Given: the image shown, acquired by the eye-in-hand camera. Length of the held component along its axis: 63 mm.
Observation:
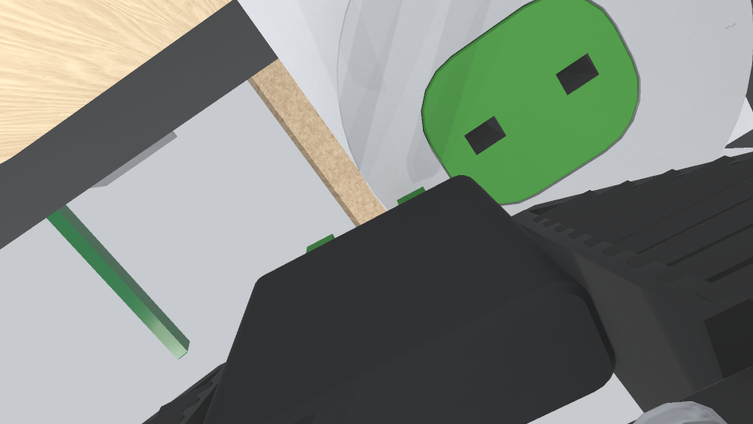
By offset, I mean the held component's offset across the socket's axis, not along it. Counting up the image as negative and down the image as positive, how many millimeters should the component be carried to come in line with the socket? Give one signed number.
-25.0 mm
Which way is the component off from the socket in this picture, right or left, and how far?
Left, 33.8 mm
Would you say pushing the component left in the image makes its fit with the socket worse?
Yes
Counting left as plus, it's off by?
33.8 mm
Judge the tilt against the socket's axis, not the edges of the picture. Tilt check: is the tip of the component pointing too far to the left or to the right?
left
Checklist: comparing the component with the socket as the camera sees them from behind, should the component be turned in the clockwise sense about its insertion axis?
No
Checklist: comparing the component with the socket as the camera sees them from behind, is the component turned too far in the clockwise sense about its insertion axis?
Yes
